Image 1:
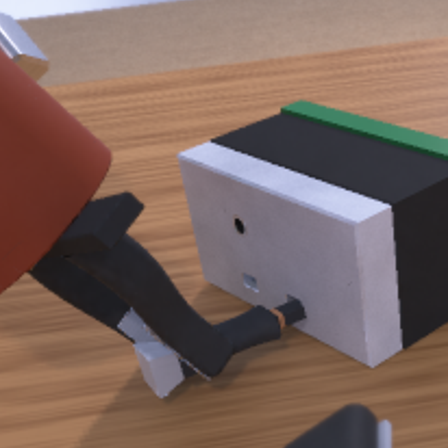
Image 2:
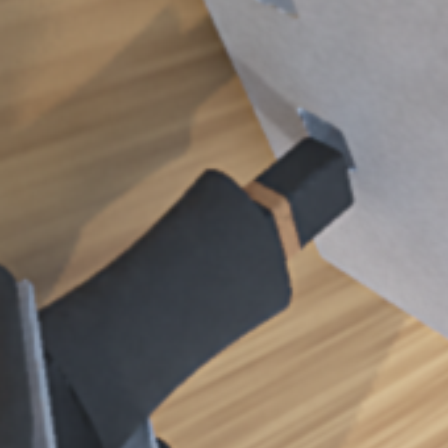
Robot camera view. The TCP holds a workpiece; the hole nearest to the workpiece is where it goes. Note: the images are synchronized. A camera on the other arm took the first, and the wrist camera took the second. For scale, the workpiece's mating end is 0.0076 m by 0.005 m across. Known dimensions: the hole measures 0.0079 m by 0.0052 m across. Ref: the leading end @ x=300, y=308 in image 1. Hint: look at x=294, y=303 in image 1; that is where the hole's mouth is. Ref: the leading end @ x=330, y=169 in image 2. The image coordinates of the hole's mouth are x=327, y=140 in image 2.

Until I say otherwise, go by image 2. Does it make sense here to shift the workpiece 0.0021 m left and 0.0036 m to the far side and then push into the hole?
No. That move goes the wrong way. Swing the workpiece's rear end 7° right and 10° to the far side, pivoting on its leading end. Roll it 7° clockwise, as seen from its rear end. Shift the workpiece 0.0021 m left and 0.0036 m to the near side. Then guide it straight in.

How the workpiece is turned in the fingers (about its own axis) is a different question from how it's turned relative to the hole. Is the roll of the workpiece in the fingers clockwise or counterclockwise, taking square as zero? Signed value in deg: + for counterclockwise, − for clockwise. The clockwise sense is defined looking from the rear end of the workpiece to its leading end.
-14
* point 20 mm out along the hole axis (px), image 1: x=248, y=329
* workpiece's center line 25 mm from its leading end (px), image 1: x=233, y=335
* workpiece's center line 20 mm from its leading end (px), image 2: x=187, y=289
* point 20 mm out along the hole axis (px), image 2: x=192, y=287
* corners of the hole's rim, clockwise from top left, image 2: x=297, y=106, x=340, y=129, x=357, y=173, x=314, y=149
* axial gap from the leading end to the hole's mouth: 0.0009 m
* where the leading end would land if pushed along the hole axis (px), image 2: x=336, y=162
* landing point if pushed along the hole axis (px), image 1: x=302, y=307

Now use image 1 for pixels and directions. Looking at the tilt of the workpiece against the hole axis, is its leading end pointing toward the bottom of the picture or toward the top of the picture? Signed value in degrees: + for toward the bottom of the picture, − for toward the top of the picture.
6

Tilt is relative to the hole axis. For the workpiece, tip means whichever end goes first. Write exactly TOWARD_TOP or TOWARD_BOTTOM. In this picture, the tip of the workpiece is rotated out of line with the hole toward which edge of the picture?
TOWARD_BOTTOM

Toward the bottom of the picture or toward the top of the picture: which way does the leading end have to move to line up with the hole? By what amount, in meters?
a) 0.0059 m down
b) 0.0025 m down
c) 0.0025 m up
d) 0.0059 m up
c
